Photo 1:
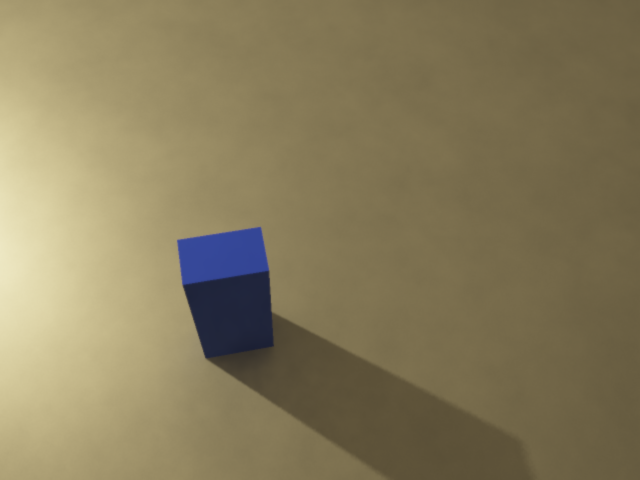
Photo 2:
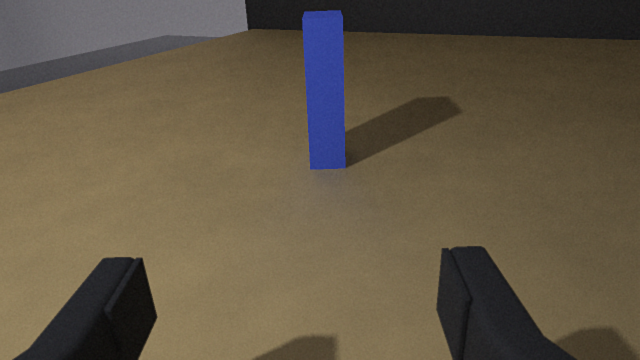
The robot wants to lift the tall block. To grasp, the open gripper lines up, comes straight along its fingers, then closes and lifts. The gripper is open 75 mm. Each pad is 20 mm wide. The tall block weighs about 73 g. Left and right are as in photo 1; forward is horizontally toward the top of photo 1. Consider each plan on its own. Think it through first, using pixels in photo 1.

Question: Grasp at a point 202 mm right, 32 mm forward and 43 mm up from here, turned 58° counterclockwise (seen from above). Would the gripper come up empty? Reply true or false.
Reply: Open fingertips: (169, 226) and (323, 280)
Their height above the table: 91 mm
Way in: clear.
The fingers overlap it by 25 mm from their tips.
Width at the pads: 45 mm
Once gripped, the pads press on it head-on.
Weight: about 73 g
Center of mass: (230, 298)
The pads can hold that.
Answer: false

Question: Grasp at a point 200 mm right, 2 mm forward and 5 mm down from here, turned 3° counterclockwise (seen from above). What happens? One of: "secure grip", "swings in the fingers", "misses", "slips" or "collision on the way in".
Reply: Open fingertips: (228, 286) and (259, 428)
Their height above the table: 42 mm
Way in: a finger hits the tall block at (195, 301).
Answer: collision on the way in

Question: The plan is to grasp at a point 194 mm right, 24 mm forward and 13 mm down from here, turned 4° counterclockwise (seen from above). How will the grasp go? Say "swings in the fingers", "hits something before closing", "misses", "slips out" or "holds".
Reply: Open fingertips: (219, 257) and (251, 388)
Their height above the table: 35 mm
Way in: clear.
The fingers overlap it by 20 mm from their tips.
Width at the pads: 22 mm
Once gripped, the pads press on it head-on.
Weight: about 73 g
Center of mass: (230, 298)
The pads can hold that.
Answer: holds

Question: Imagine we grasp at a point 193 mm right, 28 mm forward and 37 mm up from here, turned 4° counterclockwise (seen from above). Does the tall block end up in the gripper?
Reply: Open fingertips: (208, 199) and (243, 341)
Their height above the table: 85 mm
Way in: clear.
The fingers overlap it by 20 mm from their tips.
Width at the pads: 23 mm
Once gripped, the pads press on it head-on.
Weight: about 73 g
Center of mass: (230, 298)
The pads can hold that.
Answer: Yes

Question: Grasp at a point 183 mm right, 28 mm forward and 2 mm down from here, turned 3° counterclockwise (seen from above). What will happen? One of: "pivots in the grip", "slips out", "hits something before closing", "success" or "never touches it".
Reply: Open fingertips: (197, 240) and (225, 372)
Their height above the table: 45 mm
Way in: clear.
The fingers overlap it by 10 mm from their tips.
Width at the pads: 23 mm
Once gripped, the pads press on it head-on.
Weight: about 73 g
Center of mass: (230, 298)
The pads can hold that.
Answer: success
